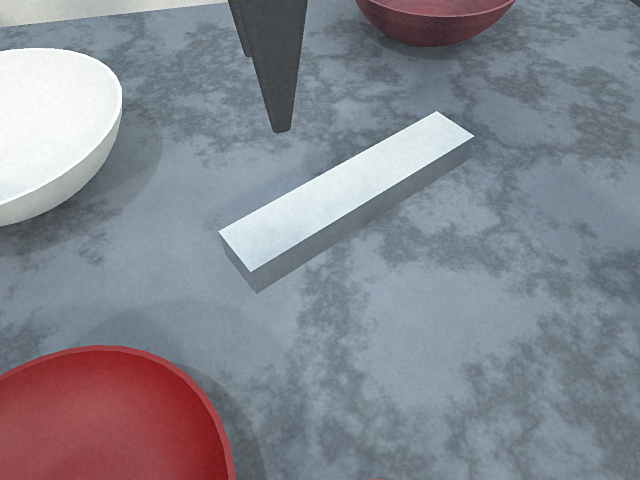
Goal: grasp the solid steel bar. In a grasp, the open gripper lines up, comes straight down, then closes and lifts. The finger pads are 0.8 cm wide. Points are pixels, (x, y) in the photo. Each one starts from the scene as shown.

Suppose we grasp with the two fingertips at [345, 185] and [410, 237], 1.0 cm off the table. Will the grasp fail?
Yes.

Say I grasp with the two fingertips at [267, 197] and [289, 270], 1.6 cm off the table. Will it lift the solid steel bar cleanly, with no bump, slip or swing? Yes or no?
No

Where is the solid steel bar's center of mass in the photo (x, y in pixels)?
[356, 192]
